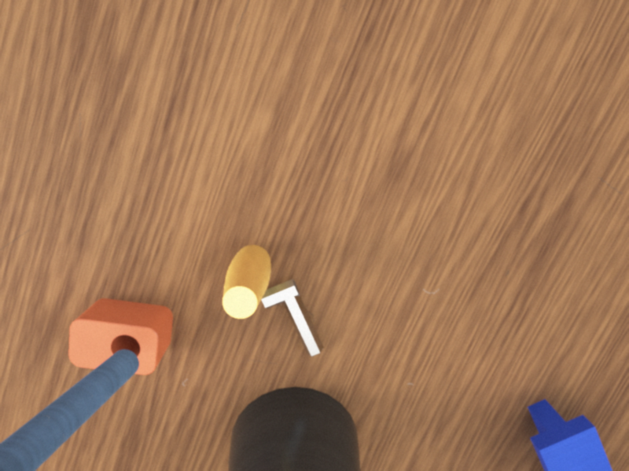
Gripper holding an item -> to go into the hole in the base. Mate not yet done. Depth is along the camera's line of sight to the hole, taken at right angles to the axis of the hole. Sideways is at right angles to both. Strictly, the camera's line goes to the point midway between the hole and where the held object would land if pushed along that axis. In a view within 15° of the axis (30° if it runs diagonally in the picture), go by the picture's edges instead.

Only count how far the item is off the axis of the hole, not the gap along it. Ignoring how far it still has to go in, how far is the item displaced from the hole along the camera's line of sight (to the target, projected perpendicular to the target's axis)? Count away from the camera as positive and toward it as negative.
-4 mm
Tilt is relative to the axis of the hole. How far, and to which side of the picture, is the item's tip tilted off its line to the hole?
8° to the right
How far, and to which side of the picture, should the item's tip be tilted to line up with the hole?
8° to the left
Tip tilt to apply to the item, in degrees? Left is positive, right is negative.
+8°
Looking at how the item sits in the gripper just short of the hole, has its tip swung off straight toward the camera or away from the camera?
Its tip has swung 4° away from the camera.
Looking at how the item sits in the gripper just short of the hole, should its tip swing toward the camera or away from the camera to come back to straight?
Its tip should swing 4° toward the camera.
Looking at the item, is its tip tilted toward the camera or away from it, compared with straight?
away
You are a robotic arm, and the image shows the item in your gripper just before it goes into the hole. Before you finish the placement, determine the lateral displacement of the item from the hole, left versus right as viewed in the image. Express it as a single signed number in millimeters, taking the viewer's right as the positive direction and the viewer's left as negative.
+4 mm
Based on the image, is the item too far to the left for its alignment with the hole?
No
